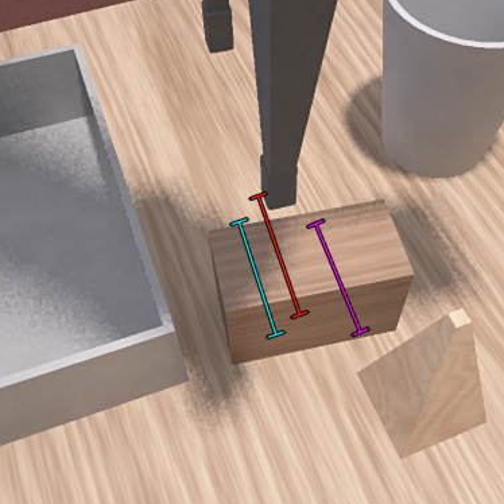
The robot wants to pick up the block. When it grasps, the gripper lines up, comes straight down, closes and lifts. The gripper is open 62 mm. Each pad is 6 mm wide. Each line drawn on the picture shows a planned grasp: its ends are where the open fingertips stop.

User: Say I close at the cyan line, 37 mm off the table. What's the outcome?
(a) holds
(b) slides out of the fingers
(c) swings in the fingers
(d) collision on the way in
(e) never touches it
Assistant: a
